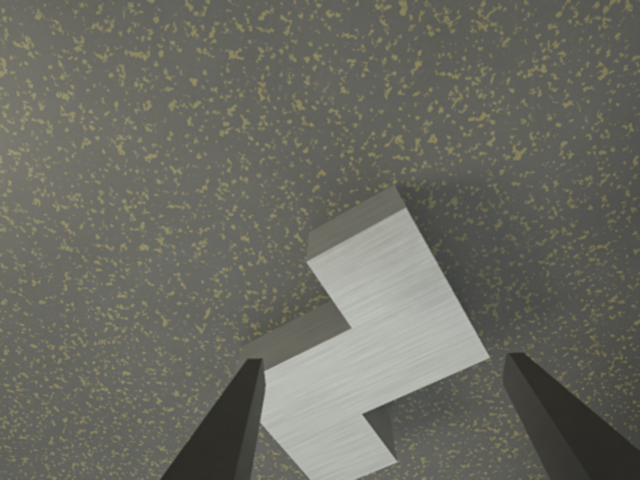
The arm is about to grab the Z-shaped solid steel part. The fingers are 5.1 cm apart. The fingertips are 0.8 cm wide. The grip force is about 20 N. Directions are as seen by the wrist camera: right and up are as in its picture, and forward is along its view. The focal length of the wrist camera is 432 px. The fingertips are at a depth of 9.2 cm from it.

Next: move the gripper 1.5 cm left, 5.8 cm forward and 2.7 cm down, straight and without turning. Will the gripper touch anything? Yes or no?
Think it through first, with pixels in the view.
Path of the gripper's tip: (383, 368) to (314, 397)
Height above the table: 4.6 cm to 0.4 cm
After 4.2 cm, a finger hits the Z-shaped solid steel part at (419, 380).
Answer: Yes
